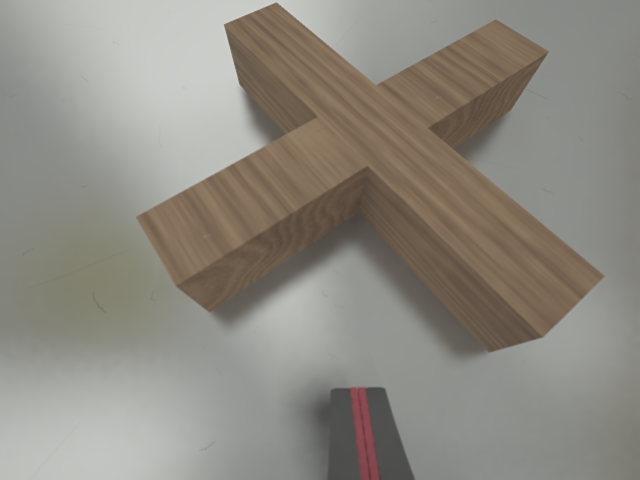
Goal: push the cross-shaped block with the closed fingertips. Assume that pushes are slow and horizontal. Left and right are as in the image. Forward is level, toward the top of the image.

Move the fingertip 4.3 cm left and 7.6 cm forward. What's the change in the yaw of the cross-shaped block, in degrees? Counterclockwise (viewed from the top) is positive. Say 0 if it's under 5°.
-24
